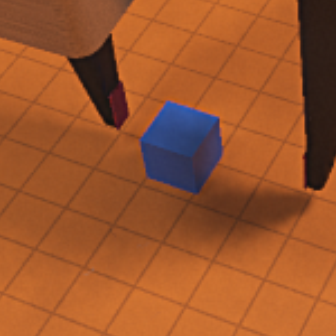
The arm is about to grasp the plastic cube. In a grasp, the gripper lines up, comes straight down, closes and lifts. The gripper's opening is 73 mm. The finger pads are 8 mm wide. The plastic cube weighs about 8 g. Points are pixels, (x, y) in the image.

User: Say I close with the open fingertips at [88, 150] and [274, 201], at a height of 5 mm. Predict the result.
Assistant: It's held firmly, and lifts cleanly.
